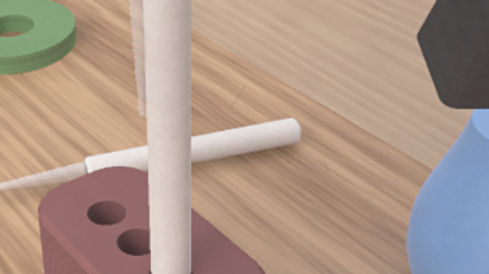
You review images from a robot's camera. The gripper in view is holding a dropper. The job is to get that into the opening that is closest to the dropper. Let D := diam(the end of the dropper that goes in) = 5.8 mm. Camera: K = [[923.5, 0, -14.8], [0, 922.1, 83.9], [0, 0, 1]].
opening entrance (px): (137, 242)
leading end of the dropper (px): (142, 115)
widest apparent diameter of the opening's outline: 42 px
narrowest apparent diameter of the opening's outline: 27 px
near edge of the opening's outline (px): (137, 255)
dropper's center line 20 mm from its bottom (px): (140, 25)
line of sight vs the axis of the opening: 49°
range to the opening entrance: 21.0 cm
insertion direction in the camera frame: [0.11, 0.86, 0.51]
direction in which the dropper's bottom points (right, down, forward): [0.09, 0.90, 0.44]
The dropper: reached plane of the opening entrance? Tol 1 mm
no
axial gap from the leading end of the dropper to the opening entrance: 31.2 mm
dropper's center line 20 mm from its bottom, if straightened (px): (139, 29)
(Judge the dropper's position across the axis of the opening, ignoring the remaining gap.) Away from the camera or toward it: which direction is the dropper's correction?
Toward the camera.
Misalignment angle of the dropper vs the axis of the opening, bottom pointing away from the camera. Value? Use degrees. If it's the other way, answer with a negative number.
-5
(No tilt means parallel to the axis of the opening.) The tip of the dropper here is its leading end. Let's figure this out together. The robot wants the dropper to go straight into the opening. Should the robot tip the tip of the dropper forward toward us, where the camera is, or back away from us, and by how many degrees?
Back away from us, 5 degrees.
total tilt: 5°
